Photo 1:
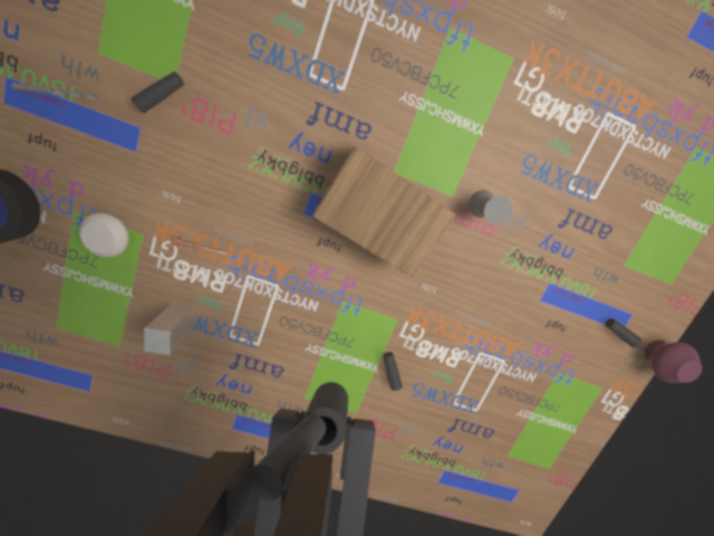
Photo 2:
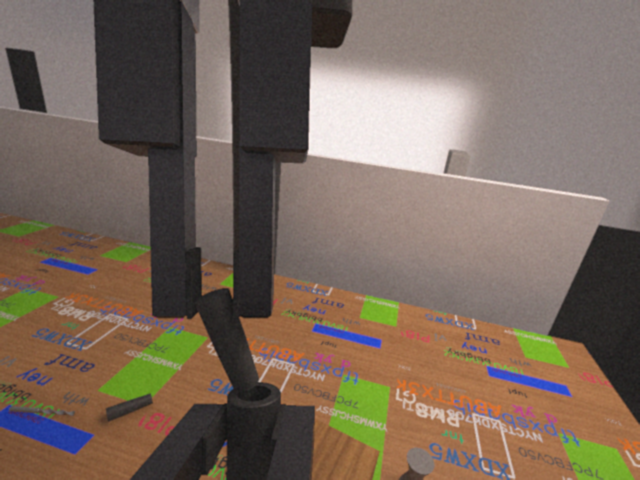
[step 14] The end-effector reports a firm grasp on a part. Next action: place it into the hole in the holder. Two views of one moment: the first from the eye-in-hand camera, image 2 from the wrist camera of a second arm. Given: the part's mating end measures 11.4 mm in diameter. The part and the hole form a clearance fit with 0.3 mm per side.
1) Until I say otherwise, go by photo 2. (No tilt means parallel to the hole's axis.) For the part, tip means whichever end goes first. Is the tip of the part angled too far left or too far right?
Too far right
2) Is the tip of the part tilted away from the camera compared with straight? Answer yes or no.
yes
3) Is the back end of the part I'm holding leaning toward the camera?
Yes.
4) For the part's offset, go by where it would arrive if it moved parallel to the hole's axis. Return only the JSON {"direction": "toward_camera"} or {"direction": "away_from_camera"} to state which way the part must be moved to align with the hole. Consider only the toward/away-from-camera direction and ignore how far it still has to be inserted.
{"direction": "toward_camera"}
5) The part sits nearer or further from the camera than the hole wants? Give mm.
Further, 2.9 mm.
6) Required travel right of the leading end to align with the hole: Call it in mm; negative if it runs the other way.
2.9
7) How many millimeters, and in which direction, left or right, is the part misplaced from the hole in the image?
2.9 mm, left
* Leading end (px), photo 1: [314, 426]
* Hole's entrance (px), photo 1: [322, 430]
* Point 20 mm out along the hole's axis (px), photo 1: [317, 450]
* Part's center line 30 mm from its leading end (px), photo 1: [275, 471]
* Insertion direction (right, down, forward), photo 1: [-0.02, 0.05, 1.00]
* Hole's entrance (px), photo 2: [254, 393]
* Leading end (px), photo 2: [246, 383]
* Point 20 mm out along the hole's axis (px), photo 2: [255, 338]
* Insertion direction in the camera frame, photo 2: [-0.02, 1.00, 0.05]
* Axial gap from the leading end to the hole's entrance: 2.5 mm
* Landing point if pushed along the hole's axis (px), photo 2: [246, 390]
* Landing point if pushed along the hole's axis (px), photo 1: [315, 424]
